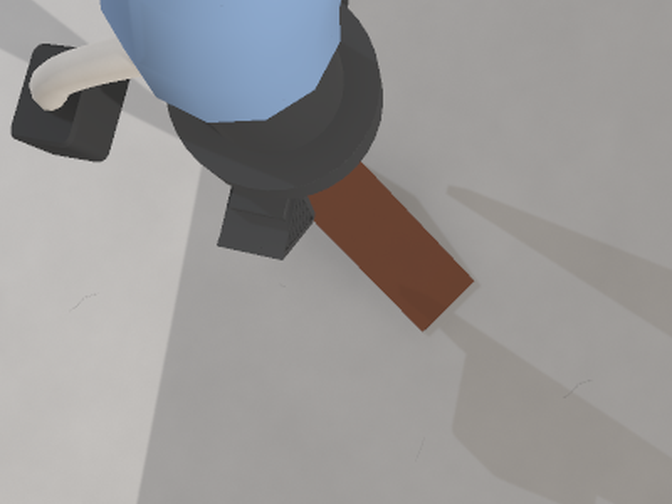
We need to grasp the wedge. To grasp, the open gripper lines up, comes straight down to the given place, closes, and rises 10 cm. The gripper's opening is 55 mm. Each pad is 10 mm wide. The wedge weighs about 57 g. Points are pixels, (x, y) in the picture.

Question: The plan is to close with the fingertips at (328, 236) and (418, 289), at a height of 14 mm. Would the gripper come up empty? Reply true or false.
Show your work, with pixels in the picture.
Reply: Way in: a finger hits the wedge at (323, 222).
Answer: true
